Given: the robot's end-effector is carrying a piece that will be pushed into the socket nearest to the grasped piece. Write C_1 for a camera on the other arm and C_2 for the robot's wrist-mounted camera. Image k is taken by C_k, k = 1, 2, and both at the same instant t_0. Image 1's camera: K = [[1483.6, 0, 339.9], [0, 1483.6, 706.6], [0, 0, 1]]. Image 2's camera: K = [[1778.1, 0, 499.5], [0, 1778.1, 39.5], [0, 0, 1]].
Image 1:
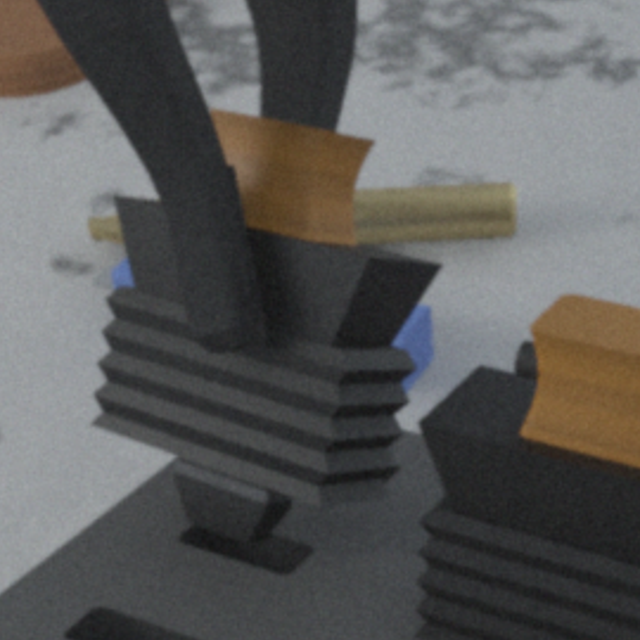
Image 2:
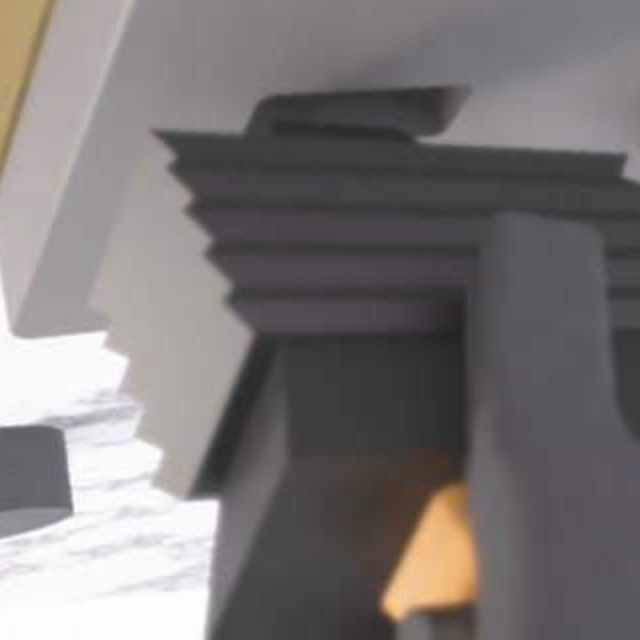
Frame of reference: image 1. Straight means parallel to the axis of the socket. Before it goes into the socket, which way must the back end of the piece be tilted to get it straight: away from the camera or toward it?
The back end must be tilted 17° toward the camera.
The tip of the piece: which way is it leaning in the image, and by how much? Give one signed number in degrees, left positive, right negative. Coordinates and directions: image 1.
12°
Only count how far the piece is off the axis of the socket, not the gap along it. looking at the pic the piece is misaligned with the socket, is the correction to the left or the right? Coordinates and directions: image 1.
to the right
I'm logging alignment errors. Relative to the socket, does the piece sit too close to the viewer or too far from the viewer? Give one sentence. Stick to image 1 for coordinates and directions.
It sits too far from the viewer.
